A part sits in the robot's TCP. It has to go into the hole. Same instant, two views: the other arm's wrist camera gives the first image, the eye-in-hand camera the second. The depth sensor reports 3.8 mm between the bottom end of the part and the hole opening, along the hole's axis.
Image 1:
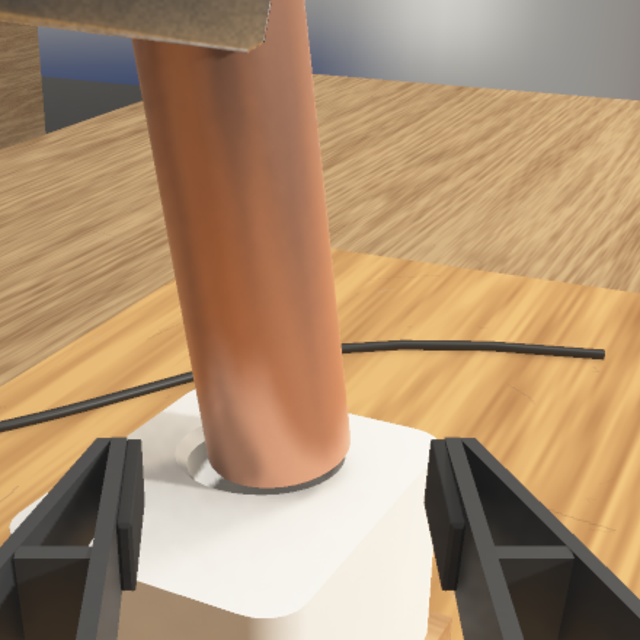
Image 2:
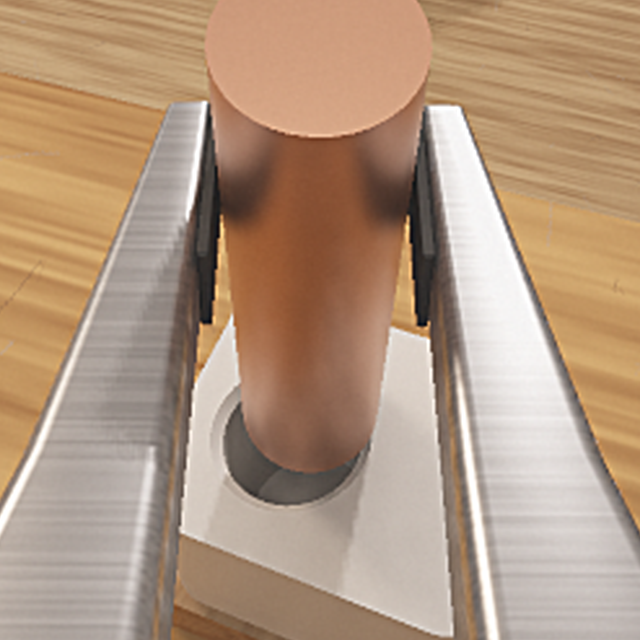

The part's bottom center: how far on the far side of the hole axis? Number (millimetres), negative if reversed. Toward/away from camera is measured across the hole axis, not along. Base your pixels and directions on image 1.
-4
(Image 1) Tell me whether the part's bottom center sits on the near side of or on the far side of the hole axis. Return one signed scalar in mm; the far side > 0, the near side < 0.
-4
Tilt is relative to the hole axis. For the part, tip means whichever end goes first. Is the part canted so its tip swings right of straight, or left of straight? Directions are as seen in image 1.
Right
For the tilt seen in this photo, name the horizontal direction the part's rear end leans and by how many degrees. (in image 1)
Left, 7°
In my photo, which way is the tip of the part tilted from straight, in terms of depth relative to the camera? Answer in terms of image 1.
Away from the camera
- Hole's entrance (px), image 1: [260, 452]
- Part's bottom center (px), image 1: [278, 444]
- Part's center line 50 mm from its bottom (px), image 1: [239, 174]
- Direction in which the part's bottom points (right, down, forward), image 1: [0.14, 0.85, 0.51]
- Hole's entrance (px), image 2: [290, 434]
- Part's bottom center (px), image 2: [310, 406]
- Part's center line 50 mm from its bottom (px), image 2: [313, 288]
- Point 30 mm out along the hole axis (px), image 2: [268, 353]
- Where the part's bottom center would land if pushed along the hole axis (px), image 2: [312, 415]
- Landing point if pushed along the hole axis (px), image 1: [278, 464]
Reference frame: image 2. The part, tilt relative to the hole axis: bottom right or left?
Left
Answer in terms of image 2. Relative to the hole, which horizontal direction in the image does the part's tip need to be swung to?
Right
